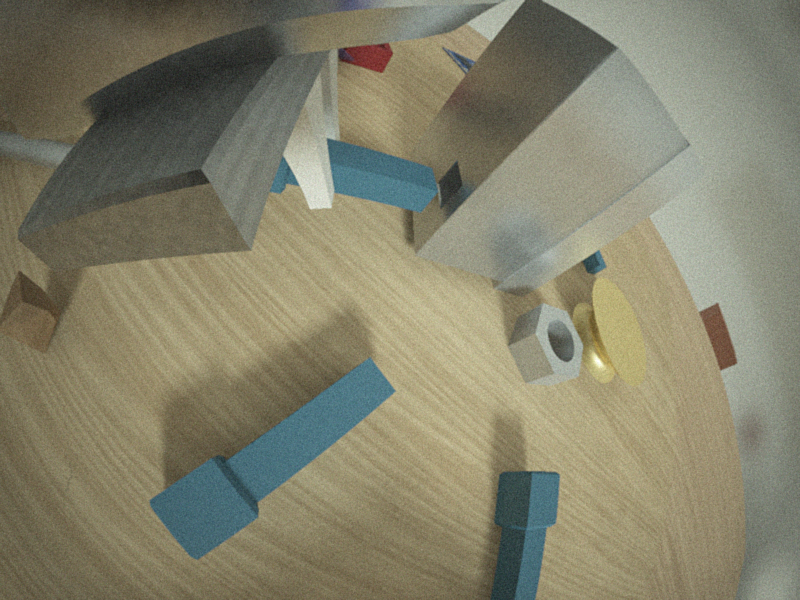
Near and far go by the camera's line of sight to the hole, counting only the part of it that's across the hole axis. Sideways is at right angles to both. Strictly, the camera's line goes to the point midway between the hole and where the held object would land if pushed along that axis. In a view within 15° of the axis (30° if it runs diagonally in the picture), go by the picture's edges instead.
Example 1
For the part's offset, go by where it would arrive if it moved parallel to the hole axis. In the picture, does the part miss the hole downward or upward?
It misses downward in the picture.
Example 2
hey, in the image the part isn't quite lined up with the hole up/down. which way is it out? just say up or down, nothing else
down
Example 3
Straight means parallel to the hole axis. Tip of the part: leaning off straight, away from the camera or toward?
Away
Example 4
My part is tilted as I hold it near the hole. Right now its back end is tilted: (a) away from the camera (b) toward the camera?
b
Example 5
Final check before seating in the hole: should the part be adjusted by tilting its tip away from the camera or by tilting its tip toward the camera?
It should be adjusted by tilting its tip 5° toward the camera.
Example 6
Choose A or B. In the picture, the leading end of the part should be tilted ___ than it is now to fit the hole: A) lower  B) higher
A
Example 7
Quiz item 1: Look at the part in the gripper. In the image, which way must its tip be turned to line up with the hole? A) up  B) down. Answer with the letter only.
B
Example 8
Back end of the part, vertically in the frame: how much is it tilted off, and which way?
4°, down
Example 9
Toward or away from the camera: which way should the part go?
Toward the camera
